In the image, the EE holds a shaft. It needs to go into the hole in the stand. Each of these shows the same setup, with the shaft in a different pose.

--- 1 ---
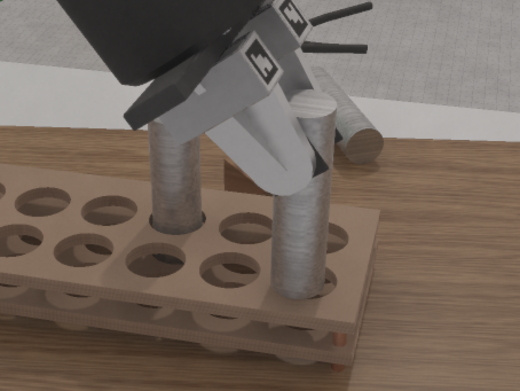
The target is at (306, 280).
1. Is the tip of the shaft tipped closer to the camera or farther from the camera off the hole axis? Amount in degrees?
2° farther

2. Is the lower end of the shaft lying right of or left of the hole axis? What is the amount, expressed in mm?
3.2 mm left

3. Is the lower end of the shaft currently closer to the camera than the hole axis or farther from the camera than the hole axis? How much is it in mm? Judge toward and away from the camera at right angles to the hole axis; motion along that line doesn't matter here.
4.7 mm closer
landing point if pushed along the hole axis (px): (297, 287)

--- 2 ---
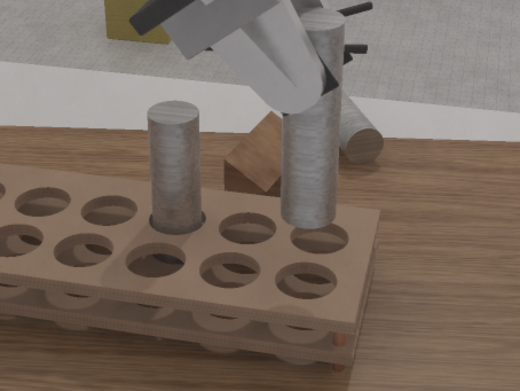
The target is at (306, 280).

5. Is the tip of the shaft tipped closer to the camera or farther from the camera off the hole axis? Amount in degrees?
0°

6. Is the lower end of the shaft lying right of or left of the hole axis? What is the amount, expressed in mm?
0.0 mm

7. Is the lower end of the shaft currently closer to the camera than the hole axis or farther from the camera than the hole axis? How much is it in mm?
0.0 mm
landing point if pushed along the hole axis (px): (306, 280)

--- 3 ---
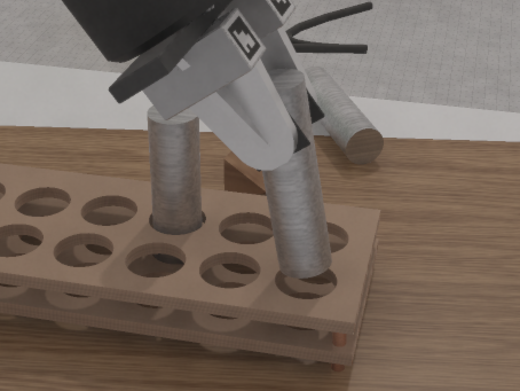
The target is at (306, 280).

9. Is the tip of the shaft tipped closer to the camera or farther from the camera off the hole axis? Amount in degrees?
2° closer

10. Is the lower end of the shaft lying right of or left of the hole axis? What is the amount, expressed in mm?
0.4 mm left

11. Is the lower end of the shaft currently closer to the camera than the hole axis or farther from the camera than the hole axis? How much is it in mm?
3.5 mm farther
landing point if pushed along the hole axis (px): (305, 274)

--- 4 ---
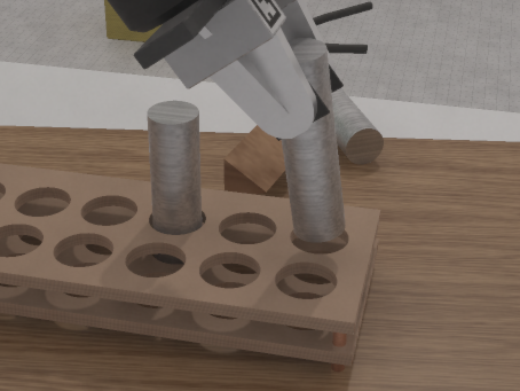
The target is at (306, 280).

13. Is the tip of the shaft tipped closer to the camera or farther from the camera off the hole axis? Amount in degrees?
2° farther

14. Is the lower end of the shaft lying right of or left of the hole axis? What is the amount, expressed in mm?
4.3 mm right

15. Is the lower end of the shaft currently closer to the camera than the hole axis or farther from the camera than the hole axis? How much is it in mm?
18.4 mm farther
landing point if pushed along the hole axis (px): (318, 252)

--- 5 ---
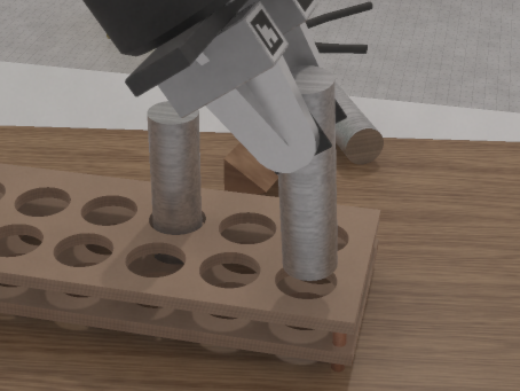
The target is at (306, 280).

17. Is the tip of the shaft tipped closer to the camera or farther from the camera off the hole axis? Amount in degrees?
2° farther

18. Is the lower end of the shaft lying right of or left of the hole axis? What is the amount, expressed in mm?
1.3 mm right

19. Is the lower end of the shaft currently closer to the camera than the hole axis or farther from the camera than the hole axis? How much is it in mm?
6.5 mm closer
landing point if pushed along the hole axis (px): (309, 291)

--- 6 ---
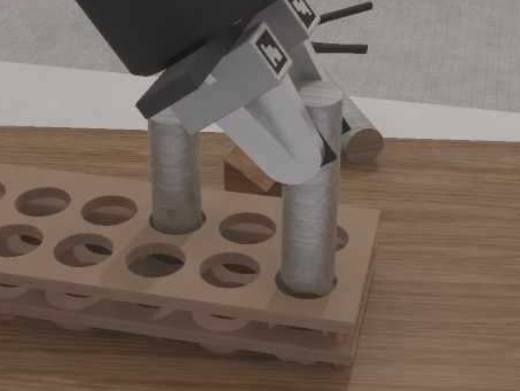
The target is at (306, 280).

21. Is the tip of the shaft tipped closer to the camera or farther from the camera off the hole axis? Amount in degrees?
0°

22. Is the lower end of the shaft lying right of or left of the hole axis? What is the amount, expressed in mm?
0.5 mm right

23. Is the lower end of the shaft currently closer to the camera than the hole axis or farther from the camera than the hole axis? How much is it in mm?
0.7 mm closer
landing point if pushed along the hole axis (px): (307, 281)

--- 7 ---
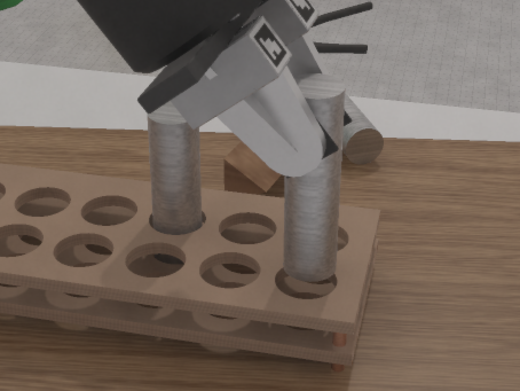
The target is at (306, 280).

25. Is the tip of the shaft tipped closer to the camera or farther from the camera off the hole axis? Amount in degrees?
0°

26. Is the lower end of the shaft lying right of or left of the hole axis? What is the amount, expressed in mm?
1.2 mm right

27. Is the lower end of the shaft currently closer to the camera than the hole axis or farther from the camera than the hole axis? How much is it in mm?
4.7 mm farther
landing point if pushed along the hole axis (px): (309, 272)

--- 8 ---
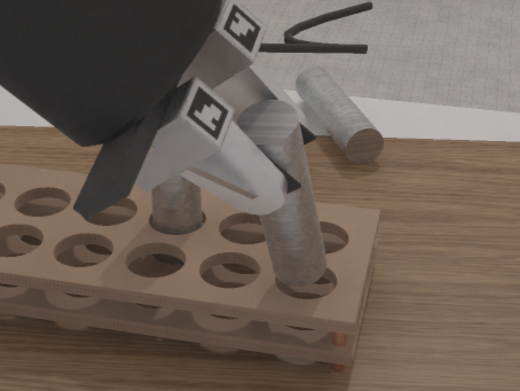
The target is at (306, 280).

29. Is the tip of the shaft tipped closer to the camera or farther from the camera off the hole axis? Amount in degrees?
17° farther

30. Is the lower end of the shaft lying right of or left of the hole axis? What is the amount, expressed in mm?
2.3 mm left

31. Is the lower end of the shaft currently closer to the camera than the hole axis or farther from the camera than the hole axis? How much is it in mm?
1.7 mm closer
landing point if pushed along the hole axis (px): (299, 282)
